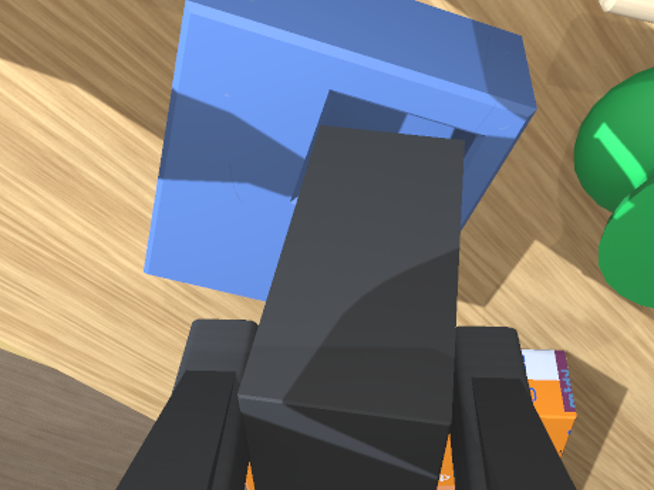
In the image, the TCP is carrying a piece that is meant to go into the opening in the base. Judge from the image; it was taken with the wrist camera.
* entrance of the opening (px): [382, 171]
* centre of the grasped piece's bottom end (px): [388, 185]
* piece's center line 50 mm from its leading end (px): [351, 409]
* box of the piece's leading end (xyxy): [320, 123, 464, 240]
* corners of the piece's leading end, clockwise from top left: [320, 123], [464, 139], [448, 240], [322, 225]
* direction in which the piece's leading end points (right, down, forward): [0.12, -0.67, 0.74]
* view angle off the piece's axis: 42°
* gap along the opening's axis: 12.3 mm
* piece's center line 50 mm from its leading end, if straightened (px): [378, 415]
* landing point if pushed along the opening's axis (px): [390, 146]
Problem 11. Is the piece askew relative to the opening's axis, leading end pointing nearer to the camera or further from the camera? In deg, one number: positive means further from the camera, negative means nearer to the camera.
1
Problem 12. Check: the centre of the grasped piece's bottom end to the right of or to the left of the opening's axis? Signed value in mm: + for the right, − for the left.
1.4
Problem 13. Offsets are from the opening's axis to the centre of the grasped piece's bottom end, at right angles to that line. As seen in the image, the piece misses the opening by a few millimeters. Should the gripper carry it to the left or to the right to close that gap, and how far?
To the left, 1.4 mm
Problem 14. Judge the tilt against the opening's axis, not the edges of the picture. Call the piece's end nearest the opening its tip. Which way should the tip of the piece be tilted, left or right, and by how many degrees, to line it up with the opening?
Left, 5 degrees
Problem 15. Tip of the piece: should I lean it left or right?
Left.
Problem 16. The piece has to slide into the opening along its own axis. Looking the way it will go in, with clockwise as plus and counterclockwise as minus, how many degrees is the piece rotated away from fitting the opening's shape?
-16°
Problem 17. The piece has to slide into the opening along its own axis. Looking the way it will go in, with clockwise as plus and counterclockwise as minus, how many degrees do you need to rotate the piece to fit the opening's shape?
+16°
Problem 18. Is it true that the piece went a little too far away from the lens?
No
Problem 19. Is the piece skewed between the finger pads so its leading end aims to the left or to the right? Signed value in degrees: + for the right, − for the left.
7
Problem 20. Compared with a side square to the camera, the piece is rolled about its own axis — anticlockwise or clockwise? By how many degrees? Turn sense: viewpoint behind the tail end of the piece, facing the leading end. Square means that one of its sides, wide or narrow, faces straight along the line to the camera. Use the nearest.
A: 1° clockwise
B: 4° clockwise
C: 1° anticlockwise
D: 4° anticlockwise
D
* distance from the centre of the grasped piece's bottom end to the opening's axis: 7.3 mm
